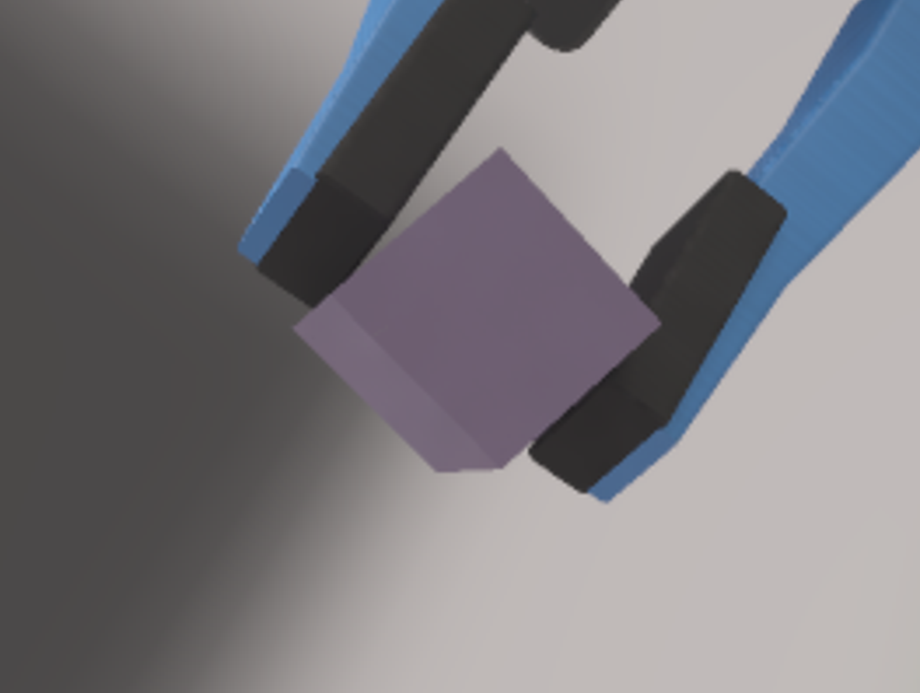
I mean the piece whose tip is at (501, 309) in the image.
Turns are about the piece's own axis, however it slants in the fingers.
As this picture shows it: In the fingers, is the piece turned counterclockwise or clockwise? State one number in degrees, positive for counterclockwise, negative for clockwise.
-12

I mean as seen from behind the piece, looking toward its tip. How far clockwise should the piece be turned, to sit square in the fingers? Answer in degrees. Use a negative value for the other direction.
12

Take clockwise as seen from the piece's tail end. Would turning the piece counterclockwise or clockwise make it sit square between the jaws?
clockwise

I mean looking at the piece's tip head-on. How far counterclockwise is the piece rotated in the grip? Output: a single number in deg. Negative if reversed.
-12
